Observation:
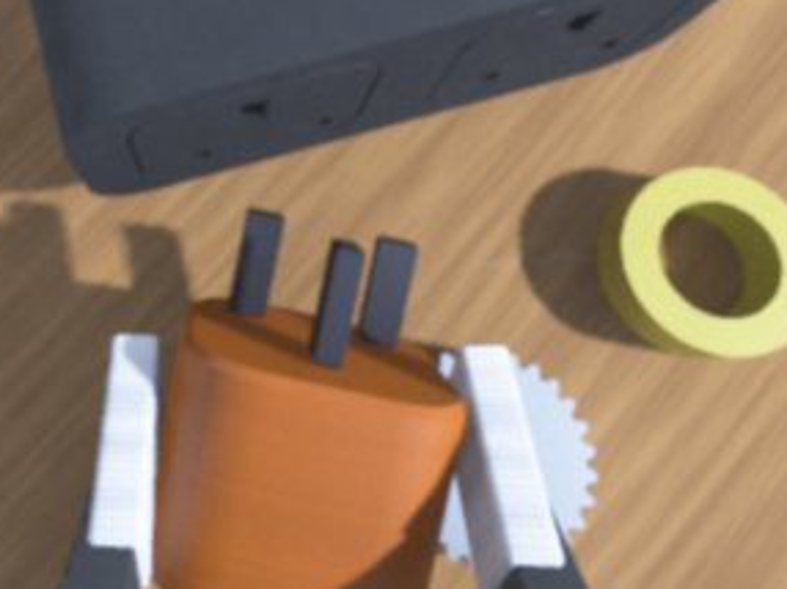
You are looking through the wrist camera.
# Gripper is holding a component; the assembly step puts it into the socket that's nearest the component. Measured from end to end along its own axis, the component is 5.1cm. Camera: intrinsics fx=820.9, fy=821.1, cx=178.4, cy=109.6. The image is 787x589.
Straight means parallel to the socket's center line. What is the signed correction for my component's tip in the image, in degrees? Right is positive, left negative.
-30°
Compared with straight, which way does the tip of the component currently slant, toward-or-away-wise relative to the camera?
Toward the camera
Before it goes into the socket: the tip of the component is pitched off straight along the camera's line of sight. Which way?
Toward the lens
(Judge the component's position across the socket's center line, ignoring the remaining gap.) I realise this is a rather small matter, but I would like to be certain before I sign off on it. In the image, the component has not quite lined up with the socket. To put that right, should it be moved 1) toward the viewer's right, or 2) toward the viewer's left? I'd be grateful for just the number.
2
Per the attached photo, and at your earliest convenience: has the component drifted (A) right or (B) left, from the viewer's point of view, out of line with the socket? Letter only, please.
A
